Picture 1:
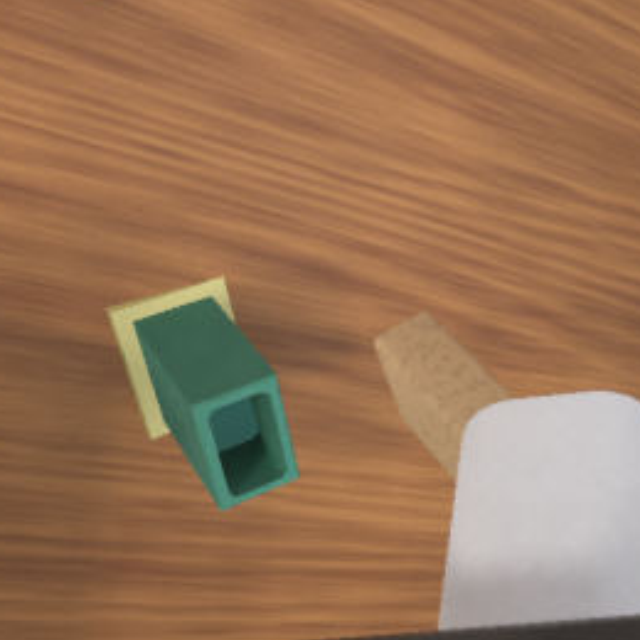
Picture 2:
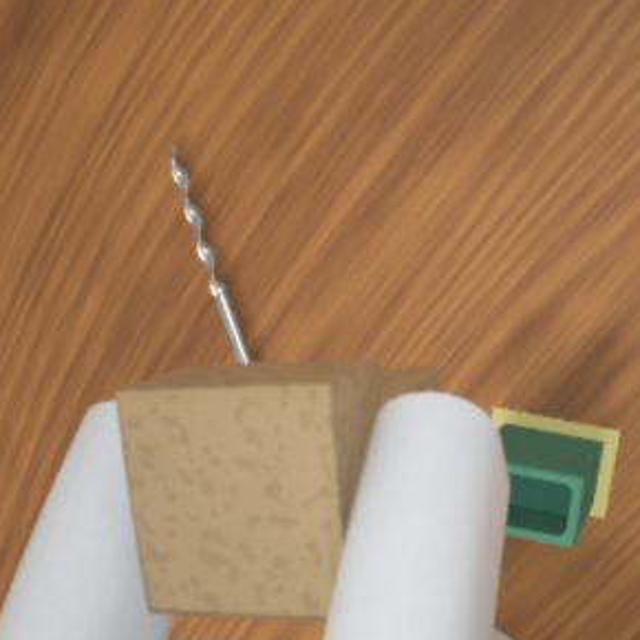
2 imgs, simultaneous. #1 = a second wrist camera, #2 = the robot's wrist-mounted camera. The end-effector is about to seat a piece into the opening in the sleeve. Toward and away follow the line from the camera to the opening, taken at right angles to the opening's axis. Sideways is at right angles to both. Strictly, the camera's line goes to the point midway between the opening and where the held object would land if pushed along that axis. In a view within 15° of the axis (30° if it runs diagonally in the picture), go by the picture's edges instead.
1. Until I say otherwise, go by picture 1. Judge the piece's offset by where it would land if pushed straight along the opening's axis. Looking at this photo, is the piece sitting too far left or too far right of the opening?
It's sitting too far right.

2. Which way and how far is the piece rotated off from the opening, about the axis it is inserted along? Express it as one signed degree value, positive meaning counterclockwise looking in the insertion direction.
+11°

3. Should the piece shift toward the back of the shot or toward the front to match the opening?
Toward the back

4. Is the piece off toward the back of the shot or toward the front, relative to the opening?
Toward the front

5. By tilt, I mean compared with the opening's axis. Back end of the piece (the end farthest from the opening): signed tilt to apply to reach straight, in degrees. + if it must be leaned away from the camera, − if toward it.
-2°

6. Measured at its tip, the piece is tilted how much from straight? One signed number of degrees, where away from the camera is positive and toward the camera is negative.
-2°
